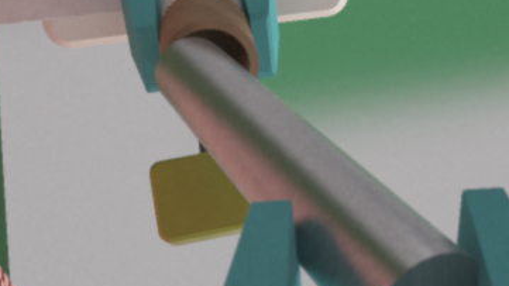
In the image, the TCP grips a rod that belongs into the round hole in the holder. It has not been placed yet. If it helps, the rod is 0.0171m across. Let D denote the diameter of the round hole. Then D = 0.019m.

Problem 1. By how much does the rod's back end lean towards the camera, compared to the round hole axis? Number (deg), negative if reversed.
2
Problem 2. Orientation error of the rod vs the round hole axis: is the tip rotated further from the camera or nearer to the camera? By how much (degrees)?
2° further
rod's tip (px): [191, 72]
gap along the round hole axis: 2.4 mm
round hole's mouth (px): [210, 66]
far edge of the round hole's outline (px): [214, 102]
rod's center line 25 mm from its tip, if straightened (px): [195, 118]
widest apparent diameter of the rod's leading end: 73 px
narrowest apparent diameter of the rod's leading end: 67 px
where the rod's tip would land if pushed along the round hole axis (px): [191, 69]
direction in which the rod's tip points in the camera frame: [-0.45, -0.36, 0.82]
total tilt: 15°
